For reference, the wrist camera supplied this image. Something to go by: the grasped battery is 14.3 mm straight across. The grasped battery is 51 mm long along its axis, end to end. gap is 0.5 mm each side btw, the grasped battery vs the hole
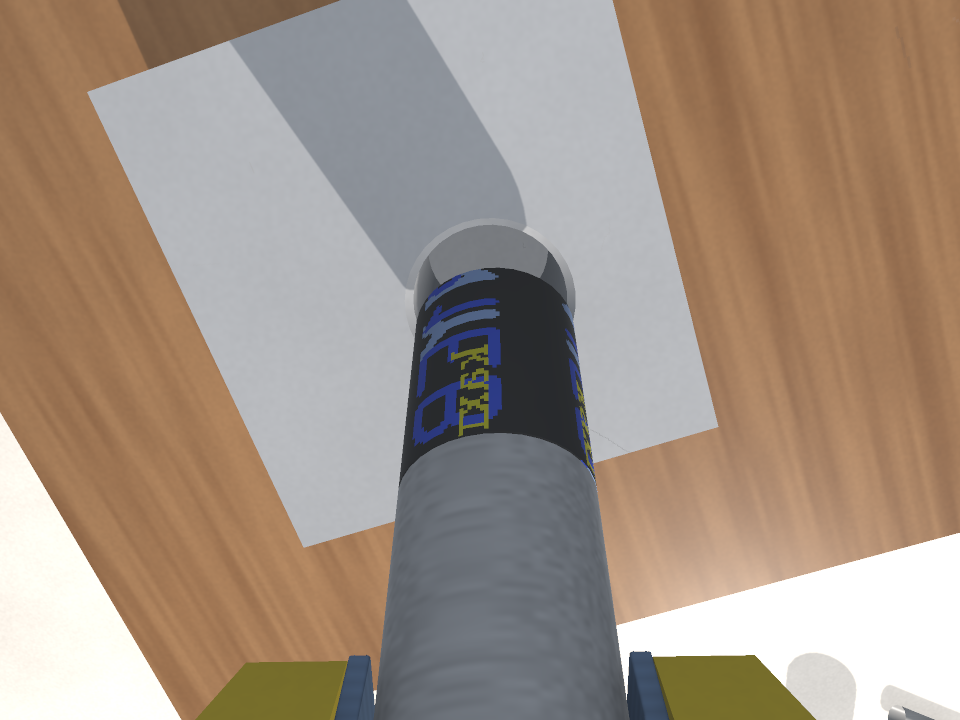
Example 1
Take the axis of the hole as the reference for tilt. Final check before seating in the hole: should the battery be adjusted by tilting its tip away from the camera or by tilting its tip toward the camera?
It should be adjusted by tilting its tip 20° away from the camera.
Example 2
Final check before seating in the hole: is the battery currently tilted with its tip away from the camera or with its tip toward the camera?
It is tilted with its tip 20° toward the camera.
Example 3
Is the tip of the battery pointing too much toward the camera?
Yes
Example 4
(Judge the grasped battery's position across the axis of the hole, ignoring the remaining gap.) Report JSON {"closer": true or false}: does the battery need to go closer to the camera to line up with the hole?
{"closer": true}
